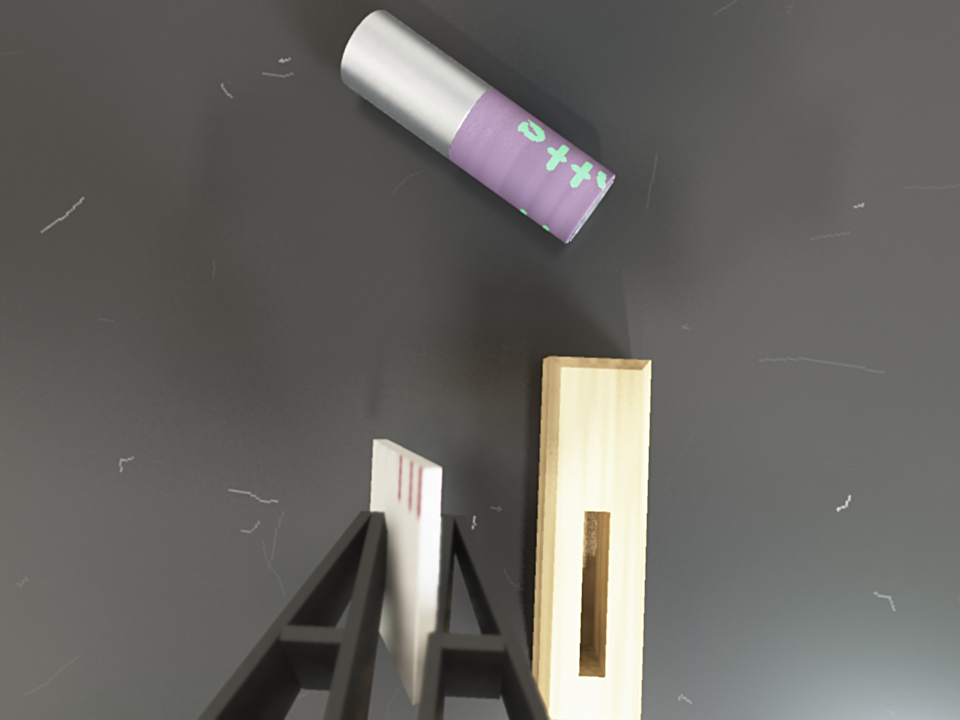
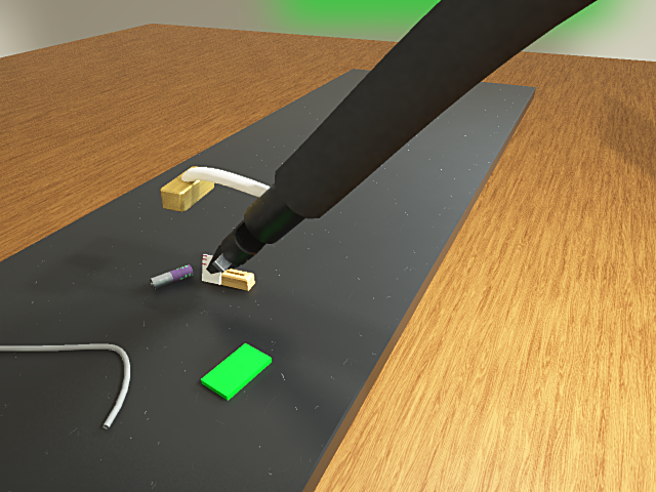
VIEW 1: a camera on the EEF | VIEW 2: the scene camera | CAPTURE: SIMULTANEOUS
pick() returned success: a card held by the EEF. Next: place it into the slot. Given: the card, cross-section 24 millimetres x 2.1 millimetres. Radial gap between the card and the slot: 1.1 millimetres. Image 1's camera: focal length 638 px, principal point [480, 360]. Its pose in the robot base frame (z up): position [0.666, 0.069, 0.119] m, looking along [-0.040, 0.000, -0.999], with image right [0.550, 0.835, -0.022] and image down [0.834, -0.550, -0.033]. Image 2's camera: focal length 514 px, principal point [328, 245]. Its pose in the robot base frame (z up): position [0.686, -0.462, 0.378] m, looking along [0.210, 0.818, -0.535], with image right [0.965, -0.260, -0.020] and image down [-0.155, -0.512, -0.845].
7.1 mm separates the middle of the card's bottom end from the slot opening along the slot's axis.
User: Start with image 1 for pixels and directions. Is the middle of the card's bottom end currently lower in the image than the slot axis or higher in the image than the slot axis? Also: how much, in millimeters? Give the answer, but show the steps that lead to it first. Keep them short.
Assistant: Leading end at [376, 519], slot at [594, 593]
Gap along the axis ≈ 7.1 mm
Pushed straight in, it lands at [384, 510]
Its miss has a component of 82.3 px toward the top of the picture
Scale that way ≈ 6.3 px/mm
Offset = 82.3 / 6.3 = 13.1 mm
Answer: higher, 13.1 mm
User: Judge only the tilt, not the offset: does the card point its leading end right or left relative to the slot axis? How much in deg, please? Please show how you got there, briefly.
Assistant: Leading end at [376, 519]
30 mm back along its center line: [423, 579]
If it were straight, that would be at [323, 582]
The difference has a component of 96.8 px right
At about 9.55 px/mm, that's 96.8 / 9.55 = 10.1 mm
Its tail end leans asin(10.1 / 30) = 20° that way, so its leading end points left
Answer: left, 20°
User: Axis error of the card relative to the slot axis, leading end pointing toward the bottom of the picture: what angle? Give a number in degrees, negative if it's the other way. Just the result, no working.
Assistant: 0
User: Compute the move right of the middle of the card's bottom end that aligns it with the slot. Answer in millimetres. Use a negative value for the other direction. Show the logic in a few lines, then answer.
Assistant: Leading end at [376, 519], slot at [594, 593]
Gap along the axis ≈ 7.1 mm
Pushed straight in, it lands at [384, 510]
Its miss has a component of 209.7 px left
Scale that way ≈ 6.24 px/mm
Offset = 209.7 / 6.24 = 33.6 mm
Answer: 33.6
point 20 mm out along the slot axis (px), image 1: [619, 645]
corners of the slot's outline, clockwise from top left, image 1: [583, 510], [610, 511], [605, 678], [578, 676]
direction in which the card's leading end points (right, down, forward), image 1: [-0.32, 0.03, 0.95]
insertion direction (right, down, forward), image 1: [0.02, 0.03, 1.00]
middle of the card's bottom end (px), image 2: [211, 282]
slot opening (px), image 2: [235, 273]
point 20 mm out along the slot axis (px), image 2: [233, 259]
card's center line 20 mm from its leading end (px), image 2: [211, 266]
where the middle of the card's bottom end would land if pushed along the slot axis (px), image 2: [212, 287]
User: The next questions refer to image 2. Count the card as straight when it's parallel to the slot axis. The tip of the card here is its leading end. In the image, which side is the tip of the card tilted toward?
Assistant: Left
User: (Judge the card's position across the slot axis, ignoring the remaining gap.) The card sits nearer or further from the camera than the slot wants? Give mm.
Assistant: Nearer, 21.0 mm.
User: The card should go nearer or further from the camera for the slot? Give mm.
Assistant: Further, 21.0 mm.
